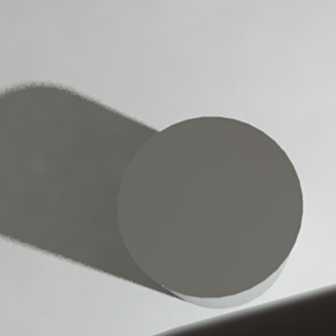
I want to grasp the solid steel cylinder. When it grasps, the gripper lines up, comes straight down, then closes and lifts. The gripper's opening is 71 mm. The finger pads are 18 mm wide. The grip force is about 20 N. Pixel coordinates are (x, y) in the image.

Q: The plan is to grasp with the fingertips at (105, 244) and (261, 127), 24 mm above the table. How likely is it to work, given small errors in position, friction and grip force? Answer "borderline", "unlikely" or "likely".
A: borderline
